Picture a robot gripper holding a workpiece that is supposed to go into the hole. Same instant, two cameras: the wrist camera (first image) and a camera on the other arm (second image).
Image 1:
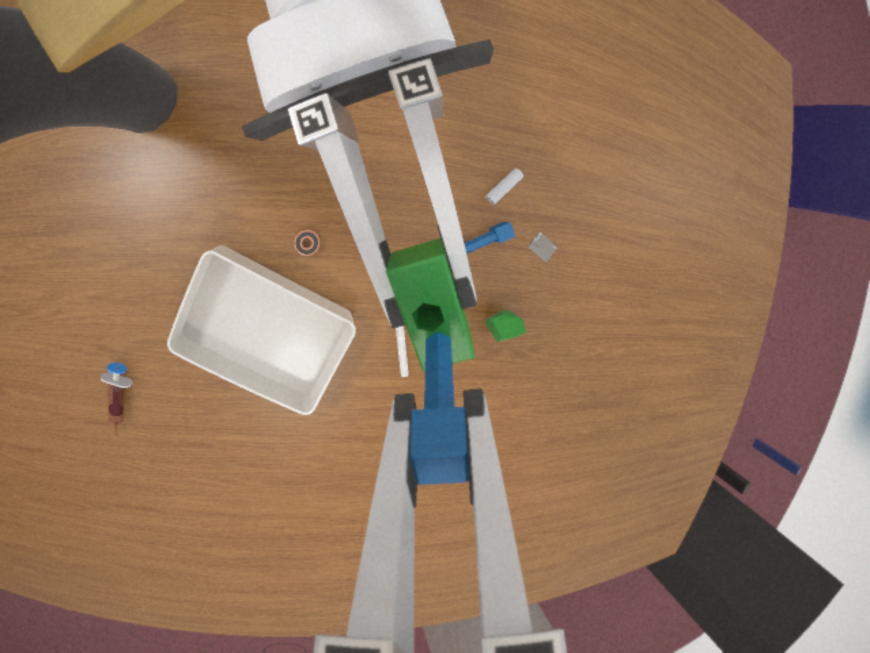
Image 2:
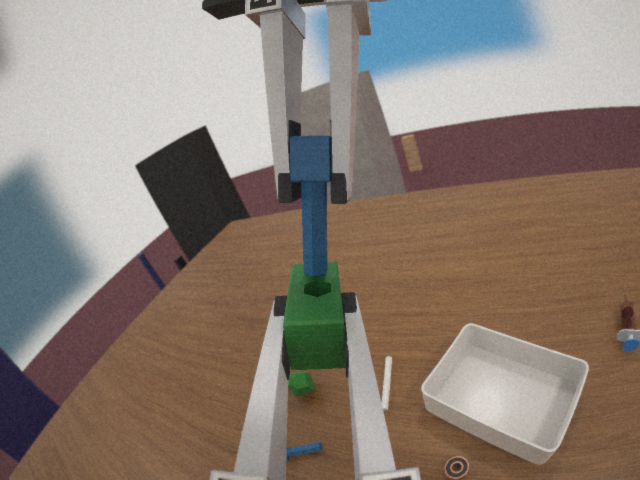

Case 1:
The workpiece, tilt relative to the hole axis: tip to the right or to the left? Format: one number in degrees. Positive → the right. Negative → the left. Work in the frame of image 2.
-3

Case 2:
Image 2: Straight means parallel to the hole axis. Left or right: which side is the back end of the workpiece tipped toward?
Right

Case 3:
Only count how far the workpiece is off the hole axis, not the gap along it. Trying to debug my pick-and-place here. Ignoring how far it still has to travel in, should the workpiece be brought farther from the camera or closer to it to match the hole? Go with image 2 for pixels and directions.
Closer

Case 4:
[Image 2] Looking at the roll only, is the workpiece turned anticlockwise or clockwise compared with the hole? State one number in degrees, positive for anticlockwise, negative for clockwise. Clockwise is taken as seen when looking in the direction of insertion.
-12

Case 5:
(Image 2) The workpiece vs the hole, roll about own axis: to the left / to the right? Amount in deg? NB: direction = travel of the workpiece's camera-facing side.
left, 12°

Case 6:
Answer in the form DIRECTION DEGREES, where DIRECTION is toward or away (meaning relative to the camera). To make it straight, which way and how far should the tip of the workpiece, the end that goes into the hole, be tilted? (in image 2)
away 9

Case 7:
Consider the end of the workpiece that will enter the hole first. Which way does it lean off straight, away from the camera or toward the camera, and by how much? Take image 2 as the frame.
Toward the camera, 9°

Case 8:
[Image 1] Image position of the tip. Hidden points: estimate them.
(438, 342)

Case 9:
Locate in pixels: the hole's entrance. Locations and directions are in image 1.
(428, 317)

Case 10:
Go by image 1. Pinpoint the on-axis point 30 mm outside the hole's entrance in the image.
(427, 353)

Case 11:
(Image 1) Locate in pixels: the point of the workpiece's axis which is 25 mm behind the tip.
(439, 383)

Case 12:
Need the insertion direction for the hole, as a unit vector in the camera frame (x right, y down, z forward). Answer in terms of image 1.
[-0.01, -0.45, 0.89]

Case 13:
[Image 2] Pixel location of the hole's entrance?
(317, 288)

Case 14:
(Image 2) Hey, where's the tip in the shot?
(315, 272)

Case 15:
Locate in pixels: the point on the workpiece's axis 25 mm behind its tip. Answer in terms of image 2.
(314, 223)

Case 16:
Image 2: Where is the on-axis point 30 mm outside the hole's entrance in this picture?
(312, 228)

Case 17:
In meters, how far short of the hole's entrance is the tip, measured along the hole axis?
0.0011 m

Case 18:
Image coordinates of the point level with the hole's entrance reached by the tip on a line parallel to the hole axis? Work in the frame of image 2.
(315, 274)

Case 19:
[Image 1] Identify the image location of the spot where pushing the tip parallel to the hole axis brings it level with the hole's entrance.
(438, 341)
